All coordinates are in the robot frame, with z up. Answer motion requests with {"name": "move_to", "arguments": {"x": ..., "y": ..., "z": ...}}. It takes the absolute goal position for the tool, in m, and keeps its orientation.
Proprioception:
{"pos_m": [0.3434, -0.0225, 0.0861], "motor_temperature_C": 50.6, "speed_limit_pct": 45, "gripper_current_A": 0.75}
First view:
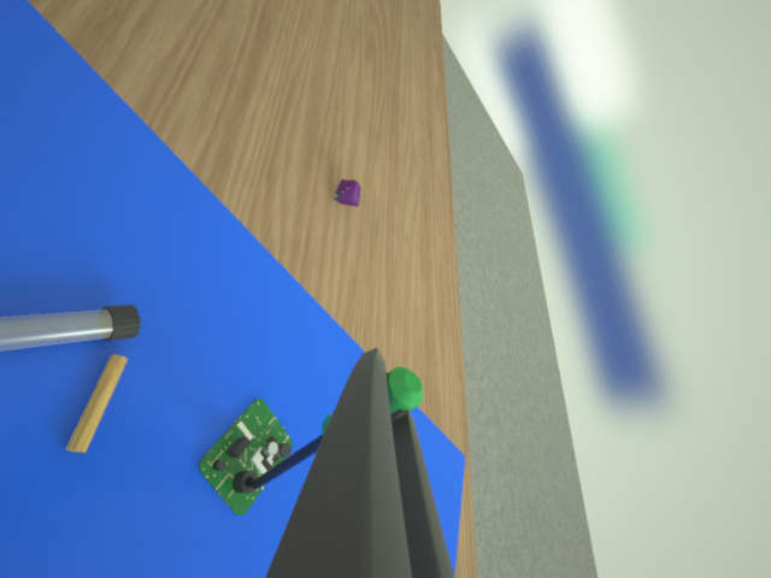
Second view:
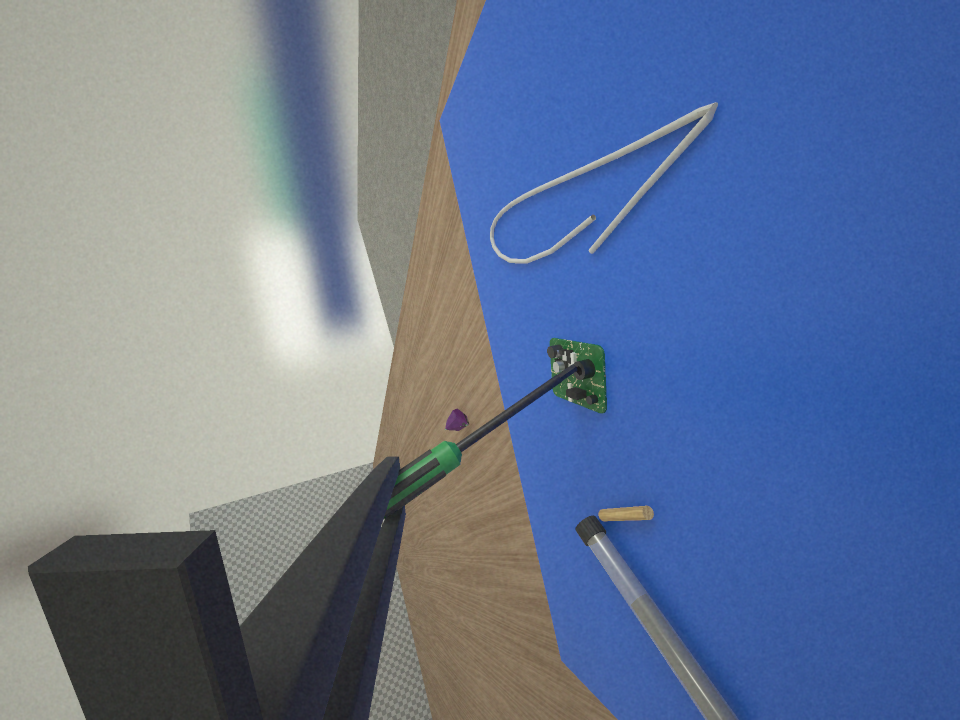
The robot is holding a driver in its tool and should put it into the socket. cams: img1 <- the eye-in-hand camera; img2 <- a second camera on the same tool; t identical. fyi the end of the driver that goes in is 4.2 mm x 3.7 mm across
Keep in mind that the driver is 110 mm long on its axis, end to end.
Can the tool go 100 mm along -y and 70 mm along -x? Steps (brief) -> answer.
Now at [0.3434, -0.0225, 0.0861]
Move by [-0.0700, -0.1000, 0.0000]
x: 0.3434 - 0.0700 = 0.2734
y: -0.0225 - 0.1000 = -0.1225
z: 0.0861 + 0.0000 = 0.0861
Answer: {"name": "move_to", "arguments": {"x": 0.2734, "y": -0.1225, "z": 0.0861}}
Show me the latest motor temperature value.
50.6 C
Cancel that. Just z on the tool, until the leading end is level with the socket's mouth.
{"name": "move_to", "arguments": {"x": 0.3434, "y": -0.0225, "z": 0.0840}}
